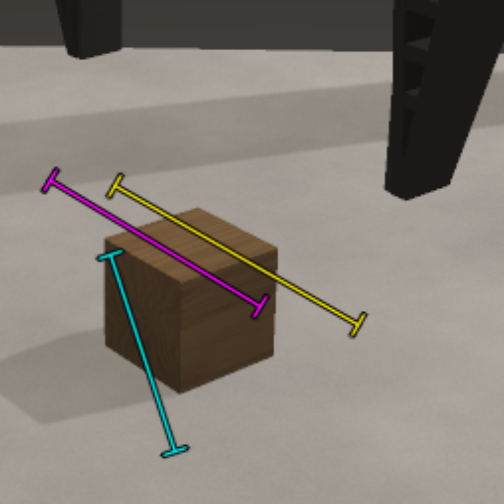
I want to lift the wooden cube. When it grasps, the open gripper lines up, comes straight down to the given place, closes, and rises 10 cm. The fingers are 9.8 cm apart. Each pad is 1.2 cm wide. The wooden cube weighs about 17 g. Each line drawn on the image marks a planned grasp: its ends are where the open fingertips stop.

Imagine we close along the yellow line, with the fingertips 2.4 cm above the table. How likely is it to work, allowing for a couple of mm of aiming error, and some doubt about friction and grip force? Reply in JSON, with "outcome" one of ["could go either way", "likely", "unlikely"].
{"outcome": "likely"}
